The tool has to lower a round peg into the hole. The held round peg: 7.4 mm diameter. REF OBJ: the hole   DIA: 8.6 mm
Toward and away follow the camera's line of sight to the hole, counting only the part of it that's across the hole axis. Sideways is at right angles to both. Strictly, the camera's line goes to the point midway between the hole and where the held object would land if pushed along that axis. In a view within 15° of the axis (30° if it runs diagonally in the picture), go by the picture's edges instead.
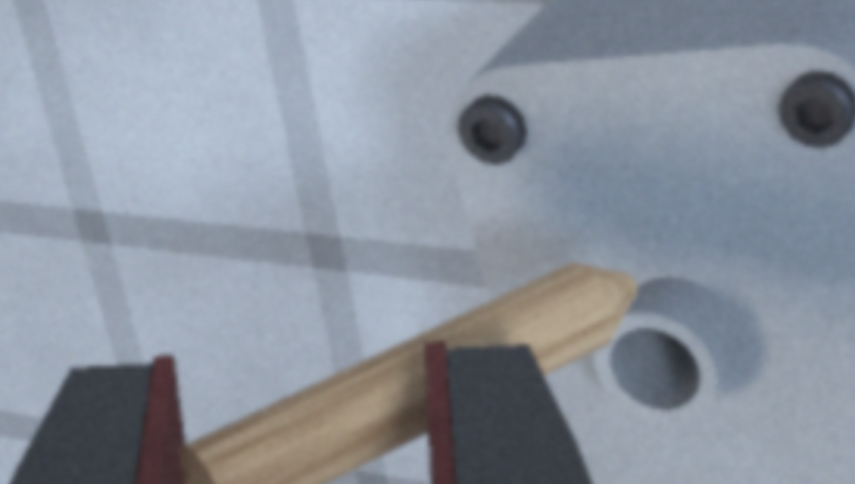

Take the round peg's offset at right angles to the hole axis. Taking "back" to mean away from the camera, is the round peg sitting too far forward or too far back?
too far forward
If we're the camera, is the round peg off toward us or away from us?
toward us
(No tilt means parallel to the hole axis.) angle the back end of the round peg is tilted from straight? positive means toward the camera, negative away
-18°
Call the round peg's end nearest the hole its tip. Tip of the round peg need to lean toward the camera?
No
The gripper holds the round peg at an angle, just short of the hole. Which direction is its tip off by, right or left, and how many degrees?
Right, 24 degrees
